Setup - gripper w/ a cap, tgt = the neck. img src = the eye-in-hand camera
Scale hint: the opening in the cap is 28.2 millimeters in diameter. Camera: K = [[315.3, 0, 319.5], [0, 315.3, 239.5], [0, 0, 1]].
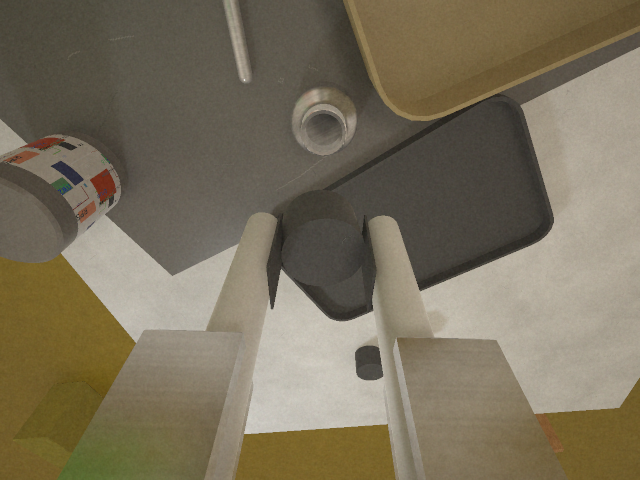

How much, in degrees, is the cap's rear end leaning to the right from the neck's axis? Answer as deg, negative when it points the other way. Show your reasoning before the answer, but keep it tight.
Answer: Leading end at [319, 222]
20 mm back along its center line: [323, 250]
If it were straight, that would be at [317, 250]
The difference has a component of 5.3 px to the right
At about 2.66 px/mm, that's 5.3 / 2.66 = 2.0 mm
Its rear end leans asin(2.0 / 20) = 6° that way, so its leading end points to the left
Answer: 6

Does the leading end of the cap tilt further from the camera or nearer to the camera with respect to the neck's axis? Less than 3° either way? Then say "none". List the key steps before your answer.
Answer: If it were straight, the cap would be seen about 32° from end-on
It's seen about 32° from end-on
Its rear end leans 32 - 32 = 0°
Answer: none

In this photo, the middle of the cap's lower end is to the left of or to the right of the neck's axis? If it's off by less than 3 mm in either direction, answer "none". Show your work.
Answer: Leading end at [319, 222], neck at [323, 133]
Gap along the axis ≈ 65.1 mm
Pushed straight on, it lands at [321, 164]
Its miss has a component of 0.3 px to the left
Scale that way ≈ 1.72 px/mm
Offset = 0.3 / 1.72 = 0.2 mm
Answer: none

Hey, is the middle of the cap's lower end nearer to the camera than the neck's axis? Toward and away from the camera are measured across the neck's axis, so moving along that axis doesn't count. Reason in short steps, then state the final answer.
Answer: Leading end at [319, 222], neck at [323, 133]
Gap along the axis ≈ 65.1 mm
Pushed straight on, it lands at [321, 164]
Its miss has a component of 31.2 px further from the camera
Scale that way ≈ 1.69 px/mm
Offset = 31.2 / 1.69 = 18.5 mm
Answer: no
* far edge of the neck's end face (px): [322, 155]
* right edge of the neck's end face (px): [345, 134]
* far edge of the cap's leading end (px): [317, 251]
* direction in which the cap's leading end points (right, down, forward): [-0.08, -0.57, 0.82]
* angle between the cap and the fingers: 6°
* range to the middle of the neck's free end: 18.7 cm
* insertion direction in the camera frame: [0.02, -0.58, 0.82]
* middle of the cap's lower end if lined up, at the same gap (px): [321, 183]
